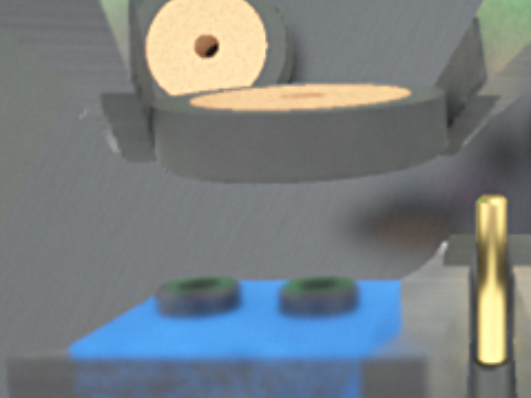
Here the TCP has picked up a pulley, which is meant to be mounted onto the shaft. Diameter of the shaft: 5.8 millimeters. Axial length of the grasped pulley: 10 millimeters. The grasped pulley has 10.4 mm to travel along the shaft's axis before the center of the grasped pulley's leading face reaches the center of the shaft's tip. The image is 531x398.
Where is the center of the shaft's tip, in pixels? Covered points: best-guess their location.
(492, 197)
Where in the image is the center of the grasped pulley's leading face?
(308, 154)
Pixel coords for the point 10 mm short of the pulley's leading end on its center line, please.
(303, 96)
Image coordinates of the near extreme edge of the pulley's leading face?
(289, 184)
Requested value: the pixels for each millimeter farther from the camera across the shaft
1.2
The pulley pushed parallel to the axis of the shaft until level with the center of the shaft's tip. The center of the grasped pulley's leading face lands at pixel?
(311, 212)
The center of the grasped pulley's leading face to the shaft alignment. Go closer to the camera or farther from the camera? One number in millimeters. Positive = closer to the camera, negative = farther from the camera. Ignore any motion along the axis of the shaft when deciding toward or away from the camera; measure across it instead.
-10.4
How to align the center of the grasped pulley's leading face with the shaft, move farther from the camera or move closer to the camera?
farther
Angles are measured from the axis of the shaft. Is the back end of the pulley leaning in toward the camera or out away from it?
toward
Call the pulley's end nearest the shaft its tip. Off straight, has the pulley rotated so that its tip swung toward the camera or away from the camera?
Away from the camera
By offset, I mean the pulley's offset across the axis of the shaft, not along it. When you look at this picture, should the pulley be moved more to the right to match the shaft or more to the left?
right
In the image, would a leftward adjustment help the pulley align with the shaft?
No
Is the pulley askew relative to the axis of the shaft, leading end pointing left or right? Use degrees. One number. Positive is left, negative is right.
-1
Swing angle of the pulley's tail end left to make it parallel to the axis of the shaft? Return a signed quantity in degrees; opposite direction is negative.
-1
